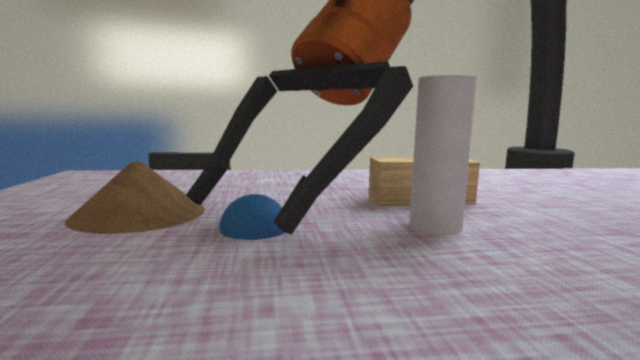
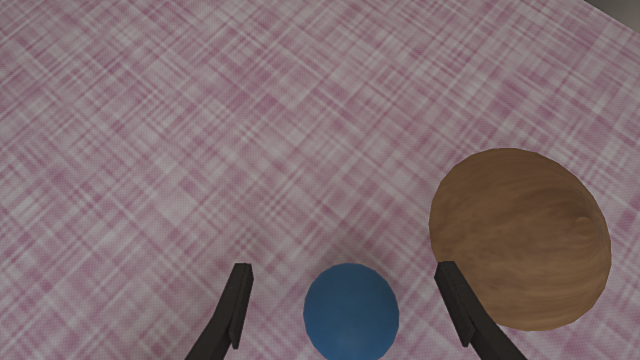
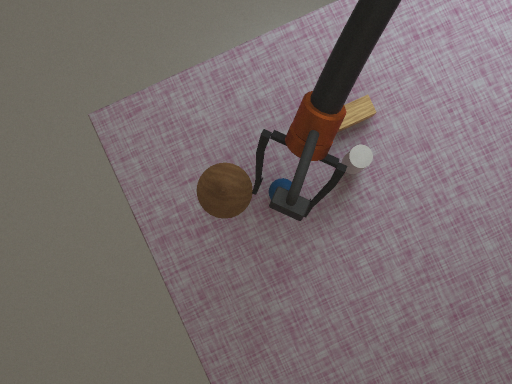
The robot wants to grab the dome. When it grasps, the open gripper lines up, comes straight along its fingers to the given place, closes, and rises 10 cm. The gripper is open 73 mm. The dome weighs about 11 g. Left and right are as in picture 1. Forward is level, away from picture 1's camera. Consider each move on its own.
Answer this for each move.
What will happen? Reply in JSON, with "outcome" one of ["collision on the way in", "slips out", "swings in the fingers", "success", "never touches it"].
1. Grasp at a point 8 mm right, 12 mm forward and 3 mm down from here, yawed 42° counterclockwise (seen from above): {"outcome": "success"}
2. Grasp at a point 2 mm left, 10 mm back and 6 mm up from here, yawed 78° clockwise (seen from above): {"outcome": "collision on the way in"}
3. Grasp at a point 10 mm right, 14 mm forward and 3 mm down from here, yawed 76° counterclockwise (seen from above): {"outcome": "success"}
